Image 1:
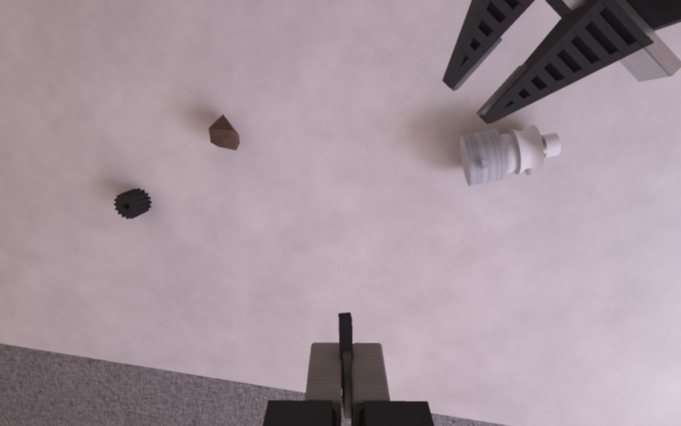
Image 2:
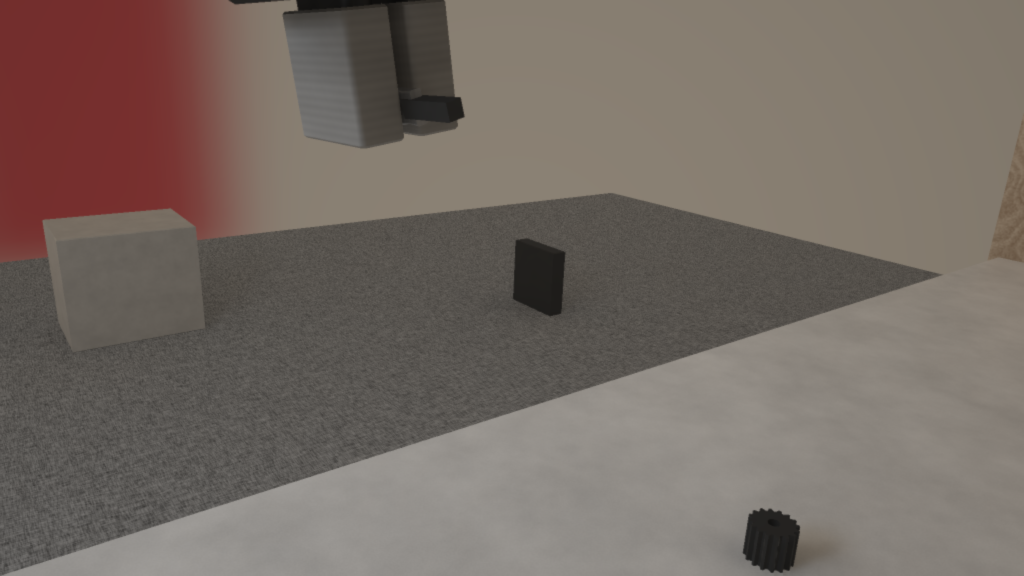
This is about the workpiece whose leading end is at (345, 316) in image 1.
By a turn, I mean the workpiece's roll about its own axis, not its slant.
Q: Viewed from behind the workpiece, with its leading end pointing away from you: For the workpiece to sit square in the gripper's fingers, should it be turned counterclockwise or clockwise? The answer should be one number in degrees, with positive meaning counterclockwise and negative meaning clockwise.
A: 7

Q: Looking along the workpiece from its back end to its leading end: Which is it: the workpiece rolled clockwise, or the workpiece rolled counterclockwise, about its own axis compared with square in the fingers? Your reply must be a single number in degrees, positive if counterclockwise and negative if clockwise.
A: -7

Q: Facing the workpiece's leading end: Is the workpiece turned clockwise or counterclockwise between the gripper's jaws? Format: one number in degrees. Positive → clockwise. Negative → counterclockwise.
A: -7
